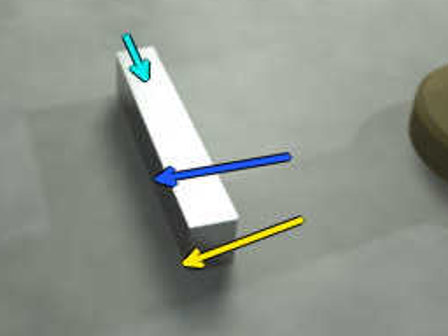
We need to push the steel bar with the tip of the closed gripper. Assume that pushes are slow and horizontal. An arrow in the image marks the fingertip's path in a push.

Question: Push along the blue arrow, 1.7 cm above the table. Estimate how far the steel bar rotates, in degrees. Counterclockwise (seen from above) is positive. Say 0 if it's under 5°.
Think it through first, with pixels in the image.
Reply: The push goes from (288, 156) to (158, 179).
In the image, it goes mostly left.
The center of mass is at (168, 146). Projected to the push's height, it's at (168, 138).
The push's line passes below the center of mass.
Pushing left, below the center of mass, turns it clockwise.
Answer: -25
